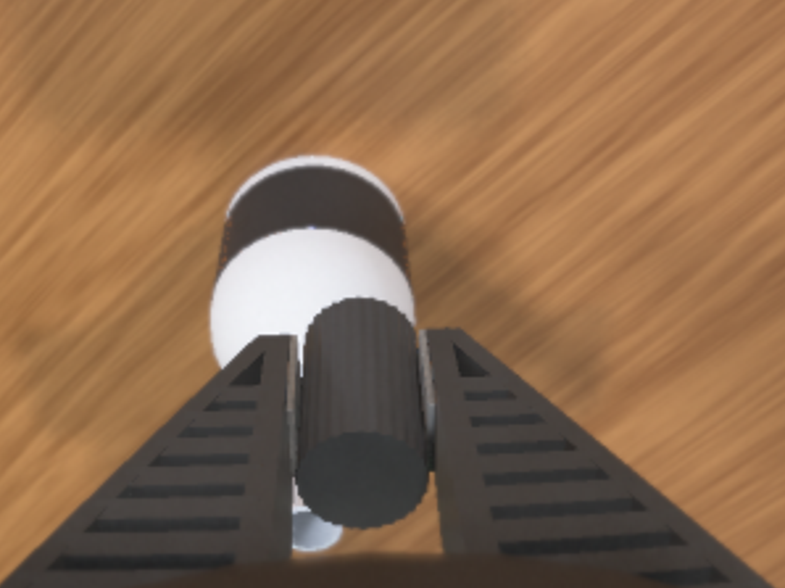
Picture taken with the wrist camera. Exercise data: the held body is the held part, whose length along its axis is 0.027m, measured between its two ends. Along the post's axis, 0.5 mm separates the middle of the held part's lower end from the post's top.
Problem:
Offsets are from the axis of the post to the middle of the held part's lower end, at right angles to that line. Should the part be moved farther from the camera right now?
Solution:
Yes

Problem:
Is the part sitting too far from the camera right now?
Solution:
No

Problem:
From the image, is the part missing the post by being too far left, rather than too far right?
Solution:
No

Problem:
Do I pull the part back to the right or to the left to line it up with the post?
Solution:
left

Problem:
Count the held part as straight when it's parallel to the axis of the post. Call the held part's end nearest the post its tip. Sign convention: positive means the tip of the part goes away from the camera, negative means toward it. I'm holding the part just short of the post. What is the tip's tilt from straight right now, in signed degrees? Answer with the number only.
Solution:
3

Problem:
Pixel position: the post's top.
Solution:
[308, 529]

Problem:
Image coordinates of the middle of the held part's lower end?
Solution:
[360, 344]

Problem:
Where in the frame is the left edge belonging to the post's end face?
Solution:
[274, 529]

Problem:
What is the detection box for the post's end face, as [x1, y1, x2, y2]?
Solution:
[274, 506, 342, 551]

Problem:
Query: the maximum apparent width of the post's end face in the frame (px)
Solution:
67 px

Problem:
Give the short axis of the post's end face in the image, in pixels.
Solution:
45 px

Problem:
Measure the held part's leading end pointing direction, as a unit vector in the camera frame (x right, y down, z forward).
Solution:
[-0.01, -0.57, 0.82]

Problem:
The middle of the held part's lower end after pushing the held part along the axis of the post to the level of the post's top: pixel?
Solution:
[360, 342]

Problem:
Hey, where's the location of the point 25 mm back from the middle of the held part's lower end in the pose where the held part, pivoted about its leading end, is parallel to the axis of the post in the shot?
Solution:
[365, 479]
